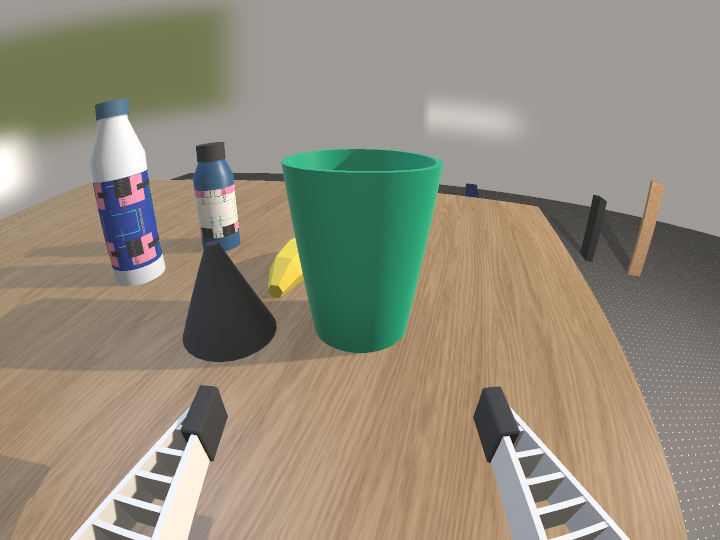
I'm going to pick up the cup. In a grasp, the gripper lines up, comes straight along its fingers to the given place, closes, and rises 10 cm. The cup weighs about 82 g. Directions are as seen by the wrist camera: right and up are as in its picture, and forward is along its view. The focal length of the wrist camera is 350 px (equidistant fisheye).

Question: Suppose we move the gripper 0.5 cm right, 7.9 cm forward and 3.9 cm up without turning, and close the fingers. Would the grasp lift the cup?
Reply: No

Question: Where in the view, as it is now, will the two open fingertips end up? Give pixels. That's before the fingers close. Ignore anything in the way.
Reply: (285, 275) and (439, 275)

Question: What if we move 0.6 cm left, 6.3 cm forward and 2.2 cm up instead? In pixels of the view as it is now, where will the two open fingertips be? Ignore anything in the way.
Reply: (257, 311) and (424, 312)

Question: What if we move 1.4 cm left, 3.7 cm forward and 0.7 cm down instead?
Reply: (226, 383) and (416, 387)

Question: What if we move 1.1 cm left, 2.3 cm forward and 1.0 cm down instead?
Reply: (222, 402) and (429, 406)

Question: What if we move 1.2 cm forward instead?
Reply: (235, 390) and (466, 390)
